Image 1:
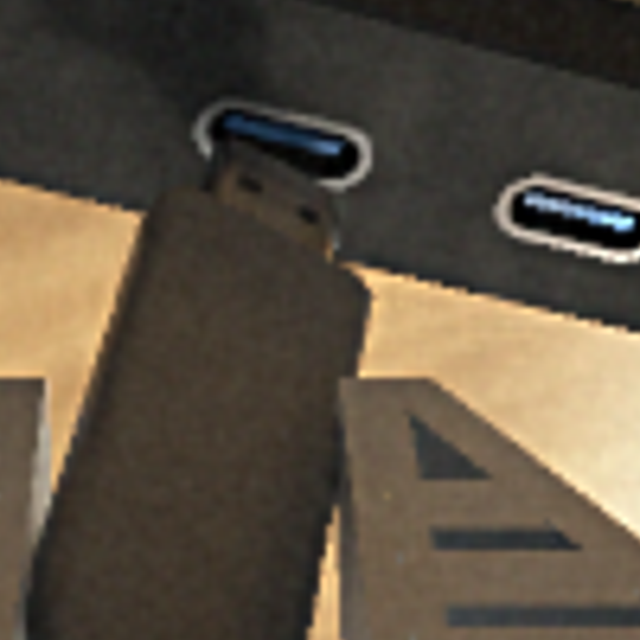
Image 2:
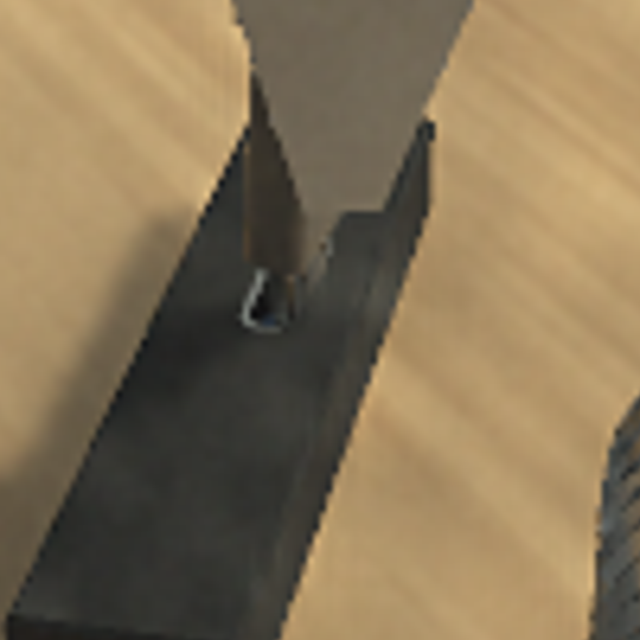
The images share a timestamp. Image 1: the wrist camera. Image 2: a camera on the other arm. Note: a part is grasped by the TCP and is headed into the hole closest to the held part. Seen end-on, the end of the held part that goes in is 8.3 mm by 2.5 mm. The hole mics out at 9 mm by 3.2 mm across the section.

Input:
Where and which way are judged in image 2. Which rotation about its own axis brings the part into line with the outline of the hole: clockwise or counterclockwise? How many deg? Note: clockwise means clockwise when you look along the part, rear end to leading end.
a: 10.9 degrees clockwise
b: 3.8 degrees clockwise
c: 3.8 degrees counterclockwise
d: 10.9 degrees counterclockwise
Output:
d
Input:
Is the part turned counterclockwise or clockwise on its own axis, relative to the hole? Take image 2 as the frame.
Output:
clockwise
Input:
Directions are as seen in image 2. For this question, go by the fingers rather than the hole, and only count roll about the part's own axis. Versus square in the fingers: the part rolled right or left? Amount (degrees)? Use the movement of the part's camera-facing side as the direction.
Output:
left, 27.1 degrees
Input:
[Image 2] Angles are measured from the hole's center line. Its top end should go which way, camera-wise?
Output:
Away from the camera.
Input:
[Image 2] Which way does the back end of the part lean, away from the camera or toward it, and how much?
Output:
Toward the camera, 10.6 degrees.
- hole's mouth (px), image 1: [284, 144]
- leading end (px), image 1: [277, 177]
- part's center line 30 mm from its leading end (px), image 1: [175, 585]
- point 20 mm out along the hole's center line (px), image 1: [298, 382]
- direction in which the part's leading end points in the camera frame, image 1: [0.19, -0.74, 0.64]
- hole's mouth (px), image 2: [276, 295]
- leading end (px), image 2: [297, 289]
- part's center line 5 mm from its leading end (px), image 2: [300, 243]
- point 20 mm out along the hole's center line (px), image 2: [269, 73]
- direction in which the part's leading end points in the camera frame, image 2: [-0.03, 0.63, 0.77]
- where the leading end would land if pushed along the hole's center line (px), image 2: [297, 296]
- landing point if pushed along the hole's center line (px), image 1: [277, 169]
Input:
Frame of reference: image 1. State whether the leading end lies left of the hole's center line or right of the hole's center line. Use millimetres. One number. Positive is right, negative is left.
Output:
-0.5
